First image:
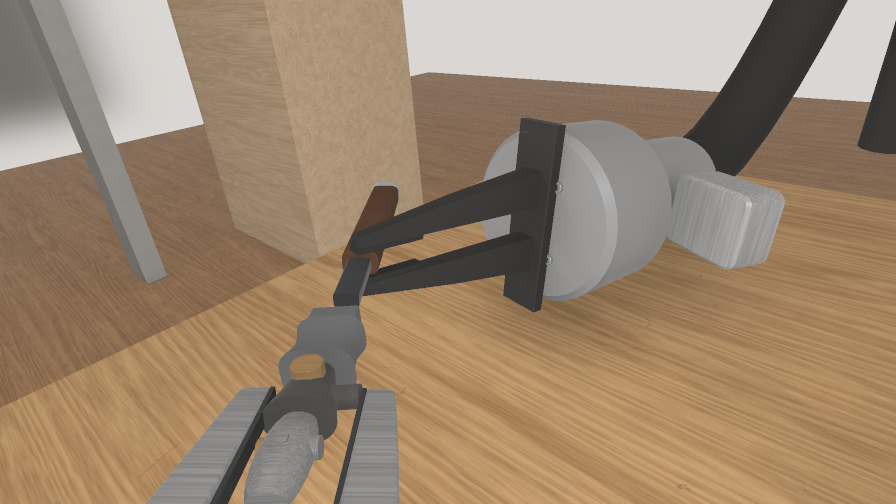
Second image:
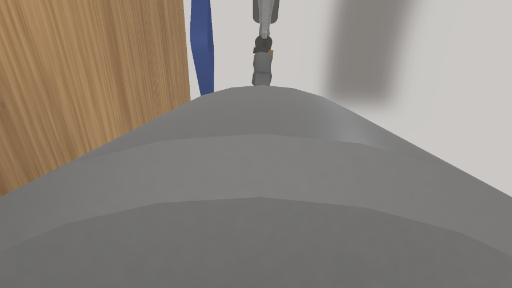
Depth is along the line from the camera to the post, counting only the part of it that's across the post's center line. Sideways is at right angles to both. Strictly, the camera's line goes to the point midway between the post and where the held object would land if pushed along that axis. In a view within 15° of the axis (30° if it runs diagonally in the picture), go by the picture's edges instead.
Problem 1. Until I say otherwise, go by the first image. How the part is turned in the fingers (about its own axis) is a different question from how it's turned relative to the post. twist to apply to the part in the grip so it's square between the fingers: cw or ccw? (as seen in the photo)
cw

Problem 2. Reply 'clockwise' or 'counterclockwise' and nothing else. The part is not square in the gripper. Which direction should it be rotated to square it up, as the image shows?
clockwise

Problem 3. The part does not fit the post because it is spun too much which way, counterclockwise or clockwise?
counterclockwise

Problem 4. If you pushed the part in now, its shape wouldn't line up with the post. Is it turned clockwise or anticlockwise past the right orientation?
It's turned anticlockwise past it.

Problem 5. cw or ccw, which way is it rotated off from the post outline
ccw

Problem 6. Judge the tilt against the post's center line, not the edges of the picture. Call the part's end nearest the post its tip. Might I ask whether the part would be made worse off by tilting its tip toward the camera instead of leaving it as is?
No
